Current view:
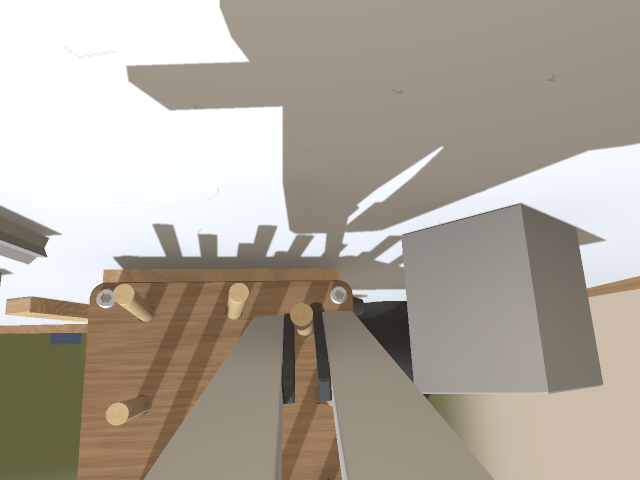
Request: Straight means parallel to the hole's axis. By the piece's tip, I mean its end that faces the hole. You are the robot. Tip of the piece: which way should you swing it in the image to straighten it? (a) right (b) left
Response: b
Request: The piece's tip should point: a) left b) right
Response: a
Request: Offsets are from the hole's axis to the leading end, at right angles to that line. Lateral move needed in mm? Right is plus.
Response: 4.1 mm
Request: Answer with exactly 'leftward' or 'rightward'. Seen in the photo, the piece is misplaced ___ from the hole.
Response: leftward
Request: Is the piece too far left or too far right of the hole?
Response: left
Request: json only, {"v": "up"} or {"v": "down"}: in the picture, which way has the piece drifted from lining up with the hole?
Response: {"v": "down"}
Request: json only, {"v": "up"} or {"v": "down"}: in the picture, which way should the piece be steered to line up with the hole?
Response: {"v": "up"}
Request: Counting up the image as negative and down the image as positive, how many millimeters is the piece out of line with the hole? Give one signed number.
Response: +7.7 mm
